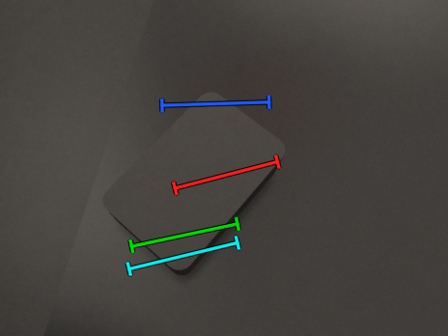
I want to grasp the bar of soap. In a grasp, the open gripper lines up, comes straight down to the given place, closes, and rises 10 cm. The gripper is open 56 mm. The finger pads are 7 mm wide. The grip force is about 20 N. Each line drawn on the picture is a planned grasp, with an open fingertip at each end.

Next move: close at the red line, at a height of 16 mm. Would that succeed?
No.
